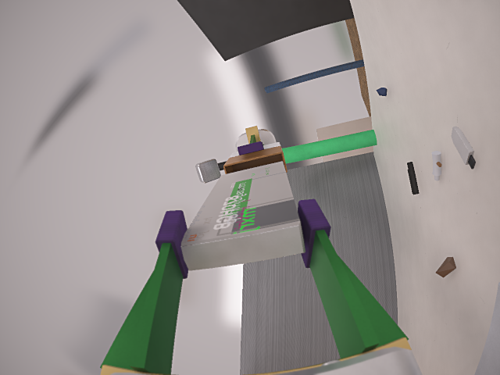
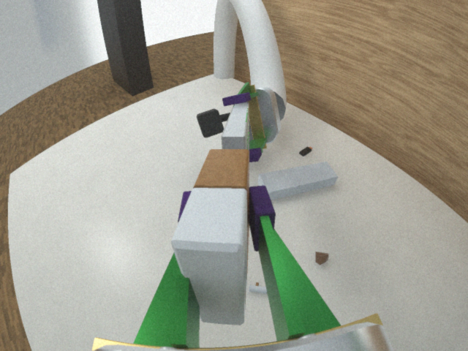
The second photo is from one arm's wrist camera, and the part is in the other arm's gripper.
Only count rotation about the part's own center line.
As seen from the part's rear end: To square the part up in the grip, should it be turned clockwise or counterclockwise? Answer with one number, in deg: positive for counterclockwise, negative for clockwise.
-11
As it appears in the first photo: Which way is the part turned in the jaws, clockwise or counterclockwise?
Counterclockwise
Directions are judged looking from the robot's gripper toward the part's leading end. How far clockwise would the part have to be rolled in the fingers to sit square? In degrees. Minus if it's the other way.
11
